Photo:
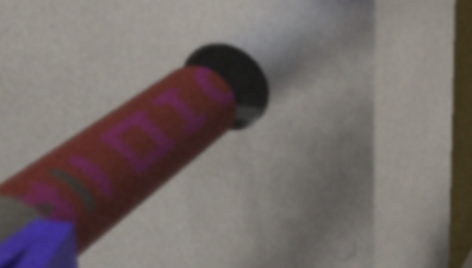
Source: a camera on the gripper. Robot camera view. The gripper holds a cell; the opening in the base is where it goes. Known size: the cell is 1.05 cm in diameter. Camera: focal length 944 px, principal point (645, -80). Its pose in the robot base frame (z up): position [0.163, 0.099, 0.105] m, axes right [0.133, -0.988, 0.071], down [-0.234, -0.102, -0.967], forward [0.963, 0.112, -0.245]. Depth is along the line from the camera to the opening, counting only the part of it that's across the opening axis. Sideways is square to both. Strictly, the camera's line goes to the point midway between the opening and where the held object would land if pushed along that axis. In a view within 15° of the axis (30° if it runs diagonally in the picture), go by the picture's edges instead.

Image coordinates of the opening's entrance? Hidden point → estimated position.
(224, 87)

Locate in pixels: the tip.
(199, 102)

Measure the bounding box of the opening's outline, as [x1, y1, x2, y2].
[180, 42, 269, 130]

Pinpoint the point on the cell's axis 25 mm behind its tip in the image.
(64, 202)

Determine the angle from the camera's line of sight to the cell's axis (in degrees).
39 deg

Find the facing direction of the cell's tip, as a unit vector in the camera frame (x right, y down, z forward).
[0.11, -0.23, 0.97]

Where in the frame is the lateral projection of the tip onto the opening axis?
(216, 93)

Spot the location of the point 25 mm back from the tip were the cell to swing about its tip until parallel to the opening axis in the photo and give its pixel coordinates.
(58, 203)

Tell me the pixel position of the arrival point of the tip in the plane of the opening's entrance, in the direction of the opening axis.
(207, 96)

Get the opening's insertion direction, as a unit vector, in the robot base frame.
[1.00, 0.00, 0.00]

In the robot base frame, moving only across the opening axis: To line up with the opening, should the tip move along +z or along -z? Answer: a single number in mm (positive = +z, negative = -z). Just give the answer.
1.6

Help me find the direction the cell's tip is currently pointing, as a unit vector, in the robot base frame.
[1.00, 0.03, -0.01]

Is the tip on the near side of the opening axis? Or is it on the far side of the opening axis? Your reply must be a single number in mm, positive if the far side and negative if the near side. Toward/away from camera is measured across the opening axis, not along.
2.9
